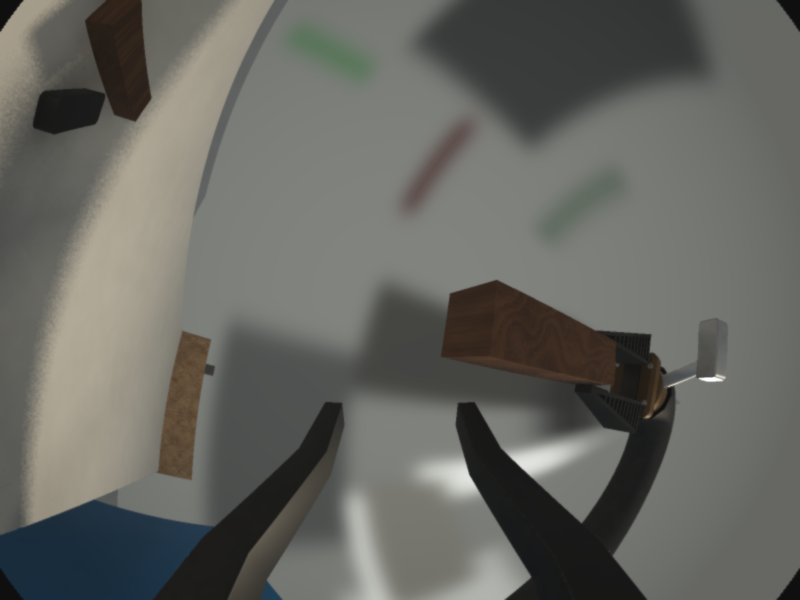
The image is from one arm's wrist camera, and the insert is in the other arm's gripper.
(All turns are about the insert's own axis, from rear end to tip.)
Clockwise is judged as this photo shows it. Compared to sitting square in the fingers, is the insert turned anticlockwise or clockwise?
Anticlockwise
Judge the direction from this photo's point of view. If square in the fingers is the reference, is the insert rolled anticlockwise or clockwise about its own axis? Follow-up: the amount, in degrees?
6° anticlockwise
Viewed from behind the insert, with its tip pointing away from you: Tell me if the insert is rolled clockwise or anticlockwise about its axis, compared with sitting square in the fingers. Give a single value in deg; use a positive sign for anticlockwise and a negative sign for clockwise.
-6
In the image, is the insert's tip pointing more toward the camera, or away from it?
Toward
